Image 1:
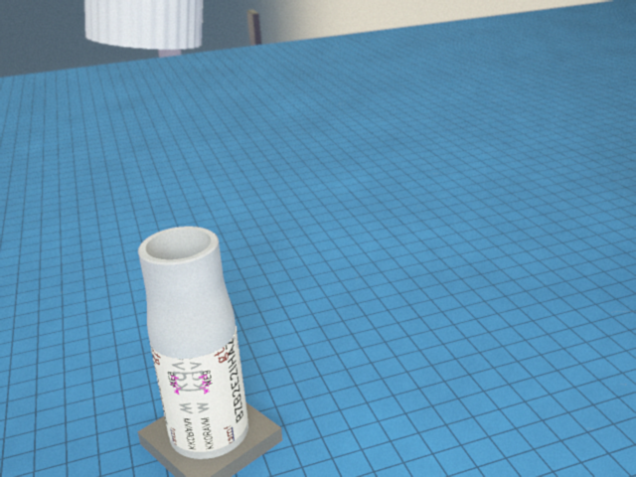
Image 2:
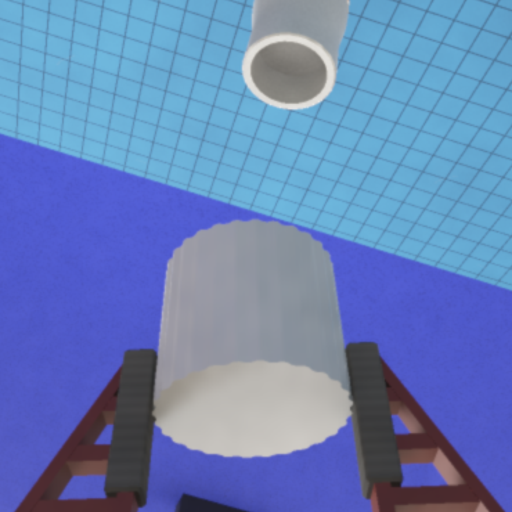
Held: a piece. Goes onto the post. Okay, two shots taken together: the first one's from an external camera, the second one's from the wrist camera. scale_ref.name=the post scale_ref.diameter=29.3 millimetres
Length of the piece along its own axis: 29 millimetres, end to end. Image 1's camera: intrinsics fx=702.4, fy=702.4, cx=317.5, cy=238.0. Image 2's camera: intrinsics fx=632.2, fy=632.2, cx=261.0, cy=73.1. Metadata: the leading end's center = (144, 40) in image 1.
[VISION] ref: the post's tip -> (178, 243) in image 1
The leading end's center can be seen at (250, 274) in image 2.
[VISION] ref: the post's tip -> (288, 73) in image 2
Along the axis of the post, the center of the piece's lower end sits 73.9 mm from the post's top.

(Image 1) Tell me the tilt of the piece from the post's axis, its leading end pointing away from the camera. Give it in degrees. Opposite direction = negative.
-3
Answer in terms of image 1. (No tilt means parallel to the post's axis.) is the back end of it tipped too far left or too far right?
right
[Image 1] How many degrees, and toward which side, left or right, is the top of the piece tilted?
10 degrees, right
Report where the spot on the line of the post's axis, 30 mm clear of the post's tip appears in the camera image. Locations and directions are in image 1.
(165, 168)
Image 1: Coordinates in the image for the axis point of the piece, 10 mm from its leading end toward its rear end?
(144, 7)
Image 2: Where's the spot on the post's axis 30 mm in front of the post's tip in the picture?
(276, 138)
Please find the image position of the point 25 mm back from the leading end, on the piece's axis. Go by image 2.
(252, 390)
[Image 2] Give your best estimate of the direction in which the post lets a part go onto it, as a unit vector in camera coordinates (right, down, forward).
[0.15, -0.59, 0.80]
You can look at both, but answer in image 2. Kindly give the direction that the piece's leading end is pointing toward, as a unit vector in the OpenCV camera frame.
[-0.03, -0.60, 0.80]
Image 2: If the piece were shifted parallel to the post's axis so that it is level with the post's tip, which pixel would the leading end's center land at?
(288, 73)
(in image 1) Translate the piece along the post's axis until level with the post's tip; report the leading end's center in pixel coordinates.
(178, 243)
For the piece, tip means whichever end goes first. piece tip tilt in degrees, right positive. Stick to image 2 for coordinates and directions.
-10
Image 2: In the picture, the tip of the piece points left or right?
left
